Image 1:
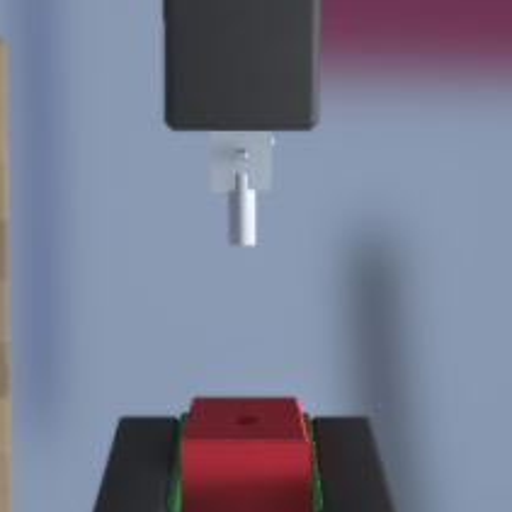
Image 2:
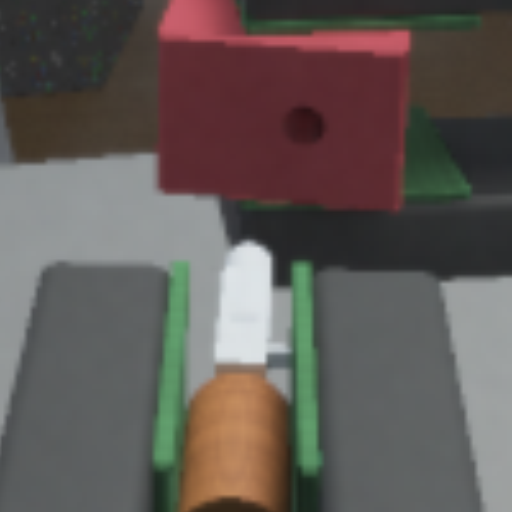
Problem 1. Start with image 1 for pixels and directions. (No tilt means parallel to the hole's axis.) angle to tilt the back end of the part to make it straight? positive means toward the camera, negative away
-5°
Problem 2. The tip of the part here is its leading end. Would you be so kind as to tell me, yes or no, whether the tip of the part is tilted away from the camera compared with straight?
Yes
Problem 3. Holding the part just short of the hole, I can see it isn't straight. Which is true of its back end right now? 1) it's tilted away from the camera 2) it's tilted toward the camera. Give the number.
2
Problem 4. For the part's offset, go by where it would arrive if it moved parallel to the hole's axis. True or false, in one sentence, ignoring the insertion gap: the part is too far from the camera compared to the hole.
True, it is too far from the camera.
